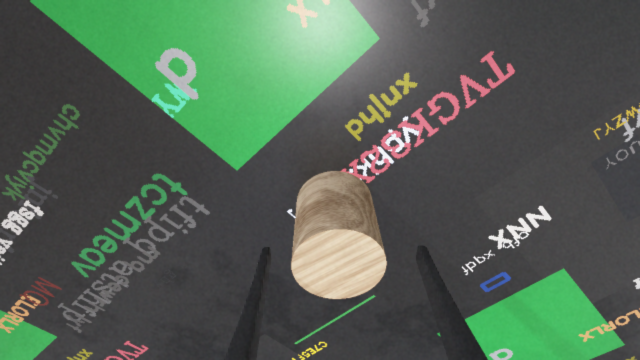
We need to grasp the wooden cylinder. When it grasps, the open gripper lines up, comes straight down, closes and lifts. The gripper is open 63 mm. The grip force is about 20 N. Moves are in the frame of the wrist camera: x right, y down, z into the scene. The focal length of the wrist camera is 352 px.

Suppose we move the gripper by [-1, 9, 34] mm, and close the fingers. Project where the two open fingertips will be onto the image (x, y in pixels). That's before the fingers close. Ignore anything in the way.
[277, 257] and [397, 255]

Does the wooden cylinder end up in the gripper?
No.
